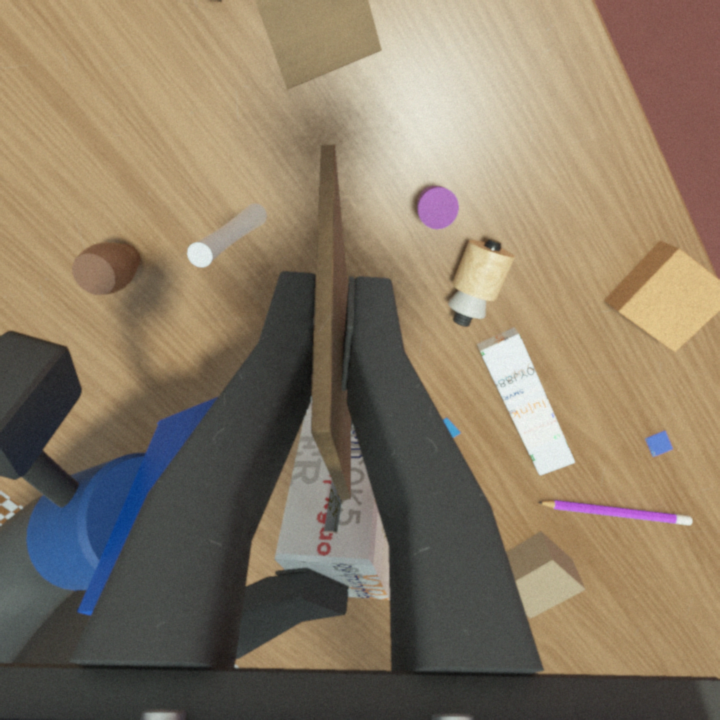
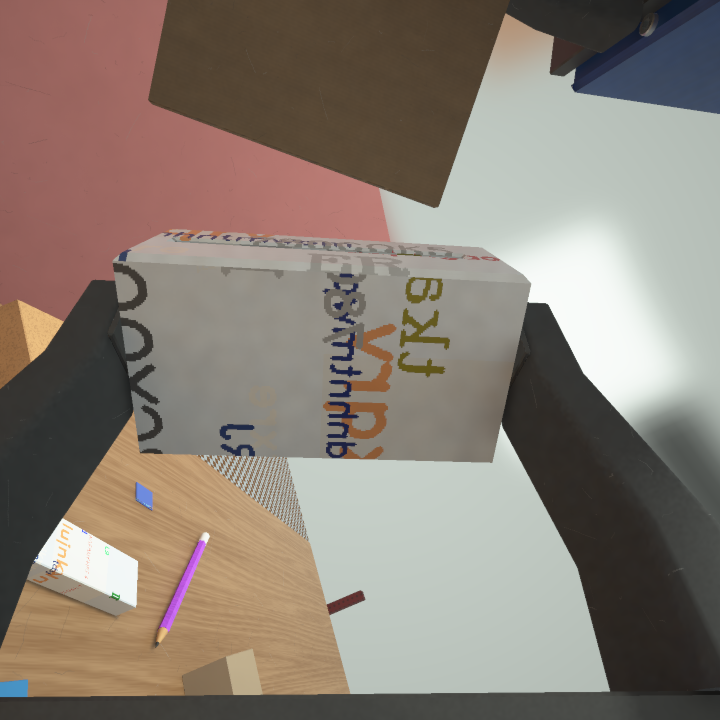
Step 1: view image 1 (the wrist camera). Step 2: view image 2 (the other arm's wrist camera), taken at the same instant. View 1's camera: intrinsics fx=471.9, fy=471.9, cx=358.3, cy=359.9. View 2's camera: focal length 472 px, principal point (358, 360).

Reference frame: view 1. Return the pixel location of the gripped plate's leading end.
(346, 403)
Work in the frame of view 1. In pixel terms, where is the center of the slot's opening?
(343, 441)
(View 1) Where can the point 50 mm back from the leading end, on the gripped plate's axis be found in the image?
(335, 336)
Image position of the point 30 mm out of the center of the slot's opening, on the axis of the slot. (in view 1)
(325, 394)
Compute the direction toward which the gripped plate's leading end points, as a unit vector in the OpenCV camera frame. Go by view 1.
[0.03, 0.41, 0.91]
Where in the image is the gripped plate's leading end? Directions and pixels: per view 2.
(303, 159)
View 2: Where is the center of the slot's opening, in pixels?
(322, 247)
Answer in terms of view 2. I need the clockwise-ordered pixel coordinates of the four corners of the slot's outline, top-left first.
(169, 240), (176, 237), (461, 254), (466, 258)
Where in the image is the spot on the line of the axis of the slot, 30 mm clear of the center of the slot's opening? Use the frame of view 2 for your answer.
(327, 96)
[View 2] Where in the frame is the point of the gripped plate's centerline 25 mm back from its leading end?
(337, 34)
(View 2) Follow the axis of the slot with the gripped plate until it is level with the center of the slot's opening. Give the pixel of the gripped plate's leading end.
(302, 243)
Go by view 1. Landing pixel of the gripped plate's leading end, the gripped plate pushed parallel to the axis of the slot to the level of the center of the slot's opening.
(355, 430)
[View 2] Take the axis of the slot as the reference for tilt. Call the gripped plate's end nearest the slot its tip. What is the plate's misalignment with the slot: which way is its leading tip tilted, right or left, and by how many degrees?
Left, 15 degrees
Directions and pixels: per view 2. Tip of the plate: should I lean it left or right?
Right.
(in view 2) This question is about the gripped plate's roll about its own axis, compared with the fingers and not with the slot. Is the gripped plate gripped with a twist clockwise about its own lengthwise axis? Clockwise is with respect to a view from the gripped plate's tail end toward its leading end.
no
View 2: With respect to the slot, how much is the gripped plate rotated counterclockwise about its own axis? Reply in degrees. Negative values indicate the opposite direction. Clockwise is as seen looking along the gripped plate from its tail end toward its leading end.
+5
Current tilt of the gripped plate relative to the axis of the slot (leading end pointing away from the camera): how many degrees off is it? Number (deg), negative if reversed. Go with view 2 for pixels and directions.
-9
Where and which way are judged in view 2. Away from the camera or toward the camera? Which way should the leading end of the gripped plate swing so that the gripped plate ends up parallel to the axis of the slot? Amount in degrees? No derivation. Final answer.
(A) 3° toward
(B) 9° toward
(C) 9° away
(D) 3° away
C
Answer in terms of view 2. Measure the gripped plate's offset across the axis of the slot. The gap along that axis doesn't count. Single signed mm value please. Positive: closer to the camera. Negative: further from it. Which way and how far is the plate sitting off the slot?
-4
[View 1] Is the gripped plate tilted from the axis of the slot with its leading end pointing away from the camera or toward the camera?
away
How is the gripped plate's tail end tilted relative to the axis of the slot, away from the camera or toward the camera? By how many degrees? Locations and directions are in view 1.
toward, 17°
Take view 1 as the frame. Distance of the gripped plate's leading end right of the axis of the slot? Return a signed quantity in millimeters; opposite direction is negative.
+6
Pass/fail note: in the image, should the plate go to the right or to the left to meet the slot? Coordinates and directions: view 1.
To the left
